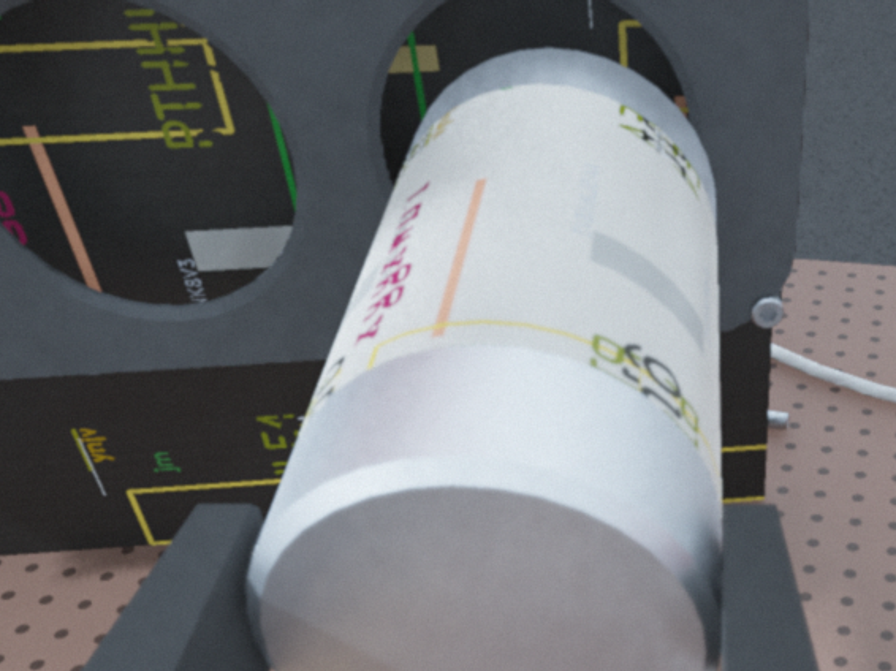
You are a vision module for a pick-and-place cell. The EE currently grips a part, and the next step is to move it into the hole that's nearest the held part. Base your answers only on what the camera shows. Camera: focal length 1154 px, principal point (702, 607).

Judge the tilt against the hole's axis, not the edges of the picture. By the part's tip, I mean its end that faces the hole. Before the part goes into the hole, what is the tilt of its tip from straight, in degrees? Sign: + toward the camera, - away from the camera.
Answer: +3°

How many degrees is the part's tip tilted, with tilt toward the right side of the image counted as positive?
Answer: 6°

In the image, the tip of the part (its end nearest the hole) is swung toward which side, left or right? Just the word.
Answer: right

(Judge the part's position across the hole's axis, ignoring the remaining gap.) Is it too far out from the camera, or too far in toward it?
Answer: Too far out from the camera, 6.3 mm.

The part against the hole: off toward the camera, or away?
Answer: away

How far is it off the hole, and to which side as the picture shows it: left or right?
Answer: 4.1 mm to the right
